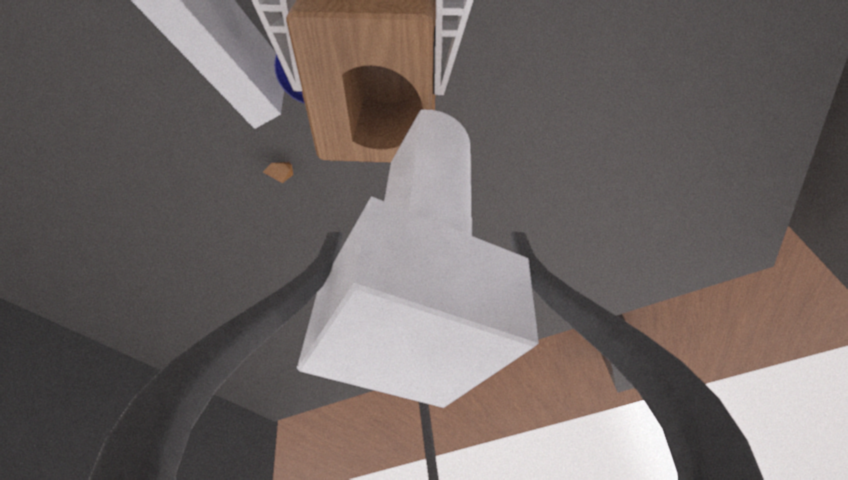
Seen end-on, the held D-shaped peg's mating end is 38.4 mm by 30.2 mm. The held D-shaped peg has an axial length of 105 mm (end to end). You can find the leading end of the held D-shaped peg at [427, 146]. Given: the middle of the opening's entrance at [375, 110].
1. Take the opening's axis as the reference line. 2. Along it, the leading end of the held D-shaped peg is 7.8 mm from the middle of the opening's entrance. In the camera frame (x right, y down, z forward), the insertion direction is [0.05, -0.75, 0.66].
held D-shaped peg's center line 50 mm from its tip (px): [420, 226]
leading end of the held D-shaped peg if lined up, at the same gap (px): [373, 120]
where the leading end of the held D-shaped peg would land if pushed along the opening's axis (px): [428, 135]
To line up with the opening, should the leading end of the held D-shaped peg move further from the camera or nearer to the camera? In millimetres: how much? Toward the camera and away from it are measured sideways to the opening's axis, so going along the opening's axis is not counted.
nearer, 8.1 mm
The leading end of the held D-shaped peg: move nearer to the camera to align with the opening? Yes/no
yes
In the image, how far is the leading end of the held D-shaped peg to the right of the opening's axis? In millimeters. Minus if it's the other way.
25.2
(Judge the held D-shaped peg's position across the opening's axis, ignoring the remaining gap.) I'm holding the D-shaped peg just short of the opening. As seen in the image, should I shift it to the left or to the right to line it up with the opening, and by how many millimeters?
To the left, 25.2 mm
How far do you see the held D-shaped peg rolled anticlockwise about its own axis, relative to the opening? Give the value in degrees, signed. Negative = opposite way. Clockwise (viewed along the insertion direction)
-26.8
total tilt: 0.1°
